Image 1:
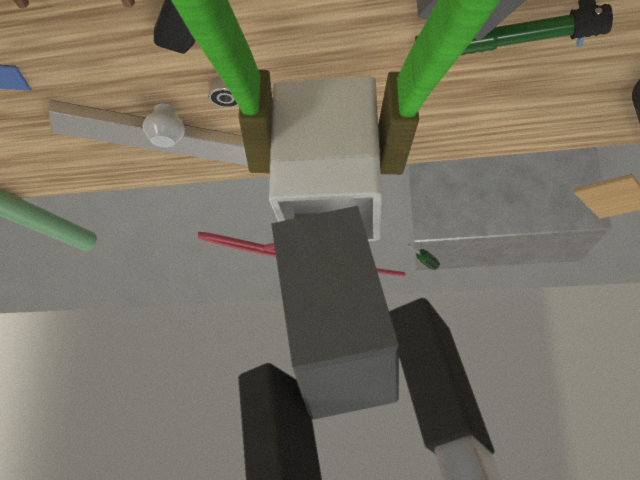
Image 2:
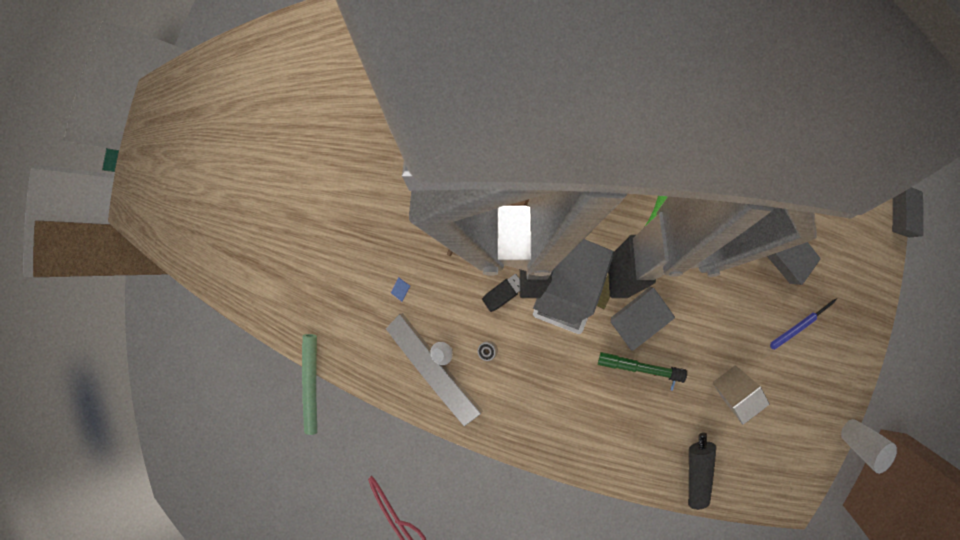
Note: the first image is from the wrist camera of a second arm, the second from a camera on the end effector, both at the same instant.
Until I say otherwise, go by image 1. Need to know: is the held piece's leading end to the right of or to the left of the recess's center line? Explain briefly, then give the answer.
Leading end at (320, 246), recess at (329, 221)
Gap along the axis ≈ 8.1 mm
Pushed straight in, it lands at (320, 220)
Its miss has a component of 9.2 px left
Scale that way ≈ 3.44 px/mm
Offset = 9.2 / 3.44 = 2.7 mm
Final answer: left
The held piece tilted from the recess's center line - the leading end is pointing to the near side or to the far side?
far side
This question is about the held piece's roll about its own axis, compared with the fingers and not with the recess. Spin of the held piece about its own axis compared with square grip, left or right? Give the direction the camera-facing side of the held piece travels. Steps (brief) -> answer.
Across its leading end, its midline runs from (283, 253) to (356, 238)
Square in the fingers, that would run from (288, 261) to (353, 230)
So it's rolled about 22° right
Final answer: right
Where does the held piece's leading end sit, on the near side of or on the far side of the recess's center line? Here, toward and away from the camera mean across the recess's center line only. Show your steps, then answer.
Leading end at (320, 246), recess at (329, 221)
Gap along the axis ≈ 8.1 mm
Pushed straight in, it lands at (320, 220)
Its miss has a component of 2.0 px to the near side
Scale that way ≈ 1.31 px/mm
Offset = 2.0 / 1.31 = 1.5 mm
Final answer: near side
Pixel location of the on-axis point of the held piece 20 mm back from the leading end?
(333, 304)
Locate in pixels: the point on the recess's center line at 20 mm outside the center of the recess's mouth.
(330, 288)
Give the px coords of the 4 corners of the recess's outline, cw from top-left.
(277, 201), (372, 197), (373, 239), (294, 241)
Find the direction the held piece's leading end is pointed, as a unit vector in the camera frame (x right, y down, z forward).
[-0.17, -0.76, 0.63]
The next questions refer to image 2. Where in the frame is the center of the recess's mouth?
(567, 295)
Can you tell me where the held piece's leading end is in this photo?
(562, 291)
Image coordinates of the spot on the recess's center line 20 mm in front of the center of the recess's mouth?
(563, 297)
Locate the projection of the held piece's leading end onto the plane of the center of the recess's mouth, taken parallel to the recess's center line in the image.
(564, 291)
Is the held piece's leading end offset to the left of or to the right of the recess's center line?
left
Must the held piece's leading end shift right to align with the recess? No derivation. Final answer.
yes
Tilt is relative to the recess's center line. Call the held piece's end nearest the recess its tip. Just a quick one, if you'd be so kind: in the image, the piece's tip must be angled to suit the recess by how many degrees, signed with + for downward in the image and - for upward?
-13°
